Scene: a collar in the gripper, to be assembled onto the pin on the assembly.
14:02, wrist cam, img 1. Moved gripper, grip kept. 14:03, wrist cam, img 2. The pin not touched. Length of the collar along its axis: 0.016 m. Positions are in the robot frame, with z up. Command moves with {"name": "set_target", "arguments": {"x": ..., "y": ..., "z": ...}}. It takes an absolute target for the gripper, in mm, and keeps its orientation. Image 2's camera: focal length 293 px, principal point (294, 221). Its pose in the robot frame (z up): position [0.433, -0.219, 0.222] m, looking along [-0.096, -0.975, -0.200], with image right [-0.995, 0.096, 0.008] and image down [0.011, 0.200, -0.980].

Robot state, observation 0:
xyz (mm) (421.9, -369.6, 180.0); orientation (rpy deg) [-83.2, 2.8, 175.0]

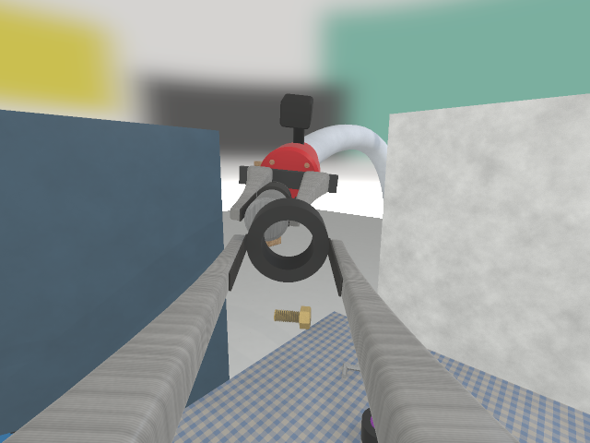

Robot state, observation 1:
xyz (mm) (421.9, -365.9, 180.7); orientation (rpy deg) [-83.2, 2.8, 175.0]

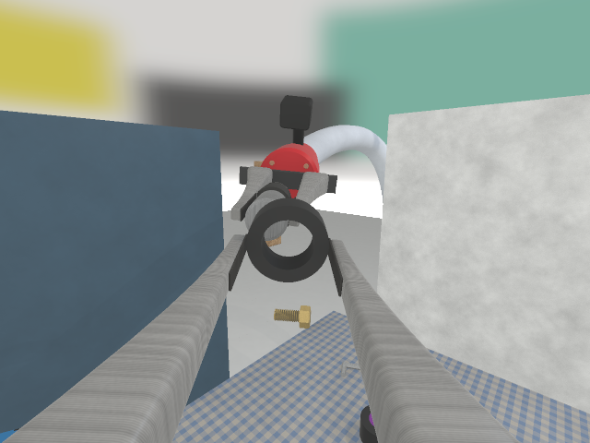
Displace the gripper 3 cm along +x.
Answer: {"name": "set_target", "arguments": {"x": 451.9, "y": -365.9, "z": 180.7}}
